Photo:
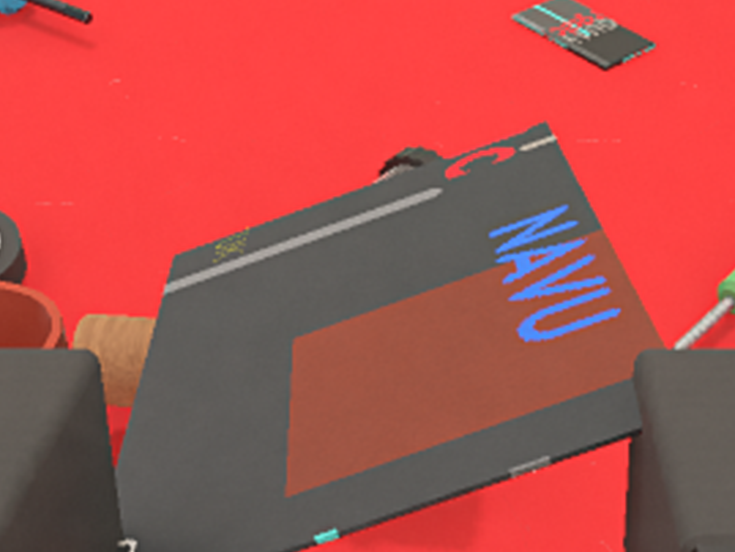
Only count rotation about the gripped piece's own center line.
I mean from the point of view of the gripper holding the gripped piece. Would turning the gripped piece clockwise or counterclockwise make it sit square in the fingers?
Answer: clockwise
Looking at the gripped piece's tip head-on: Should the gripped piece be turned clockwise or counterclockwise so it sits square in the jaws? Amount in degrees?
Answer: counterclockwise, 19°
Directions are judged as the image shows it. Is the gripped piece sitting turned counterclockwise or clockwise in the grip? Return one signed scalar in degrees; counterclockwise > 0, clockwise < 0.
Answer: 19
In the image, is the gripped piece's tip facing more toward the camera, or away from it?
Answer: away
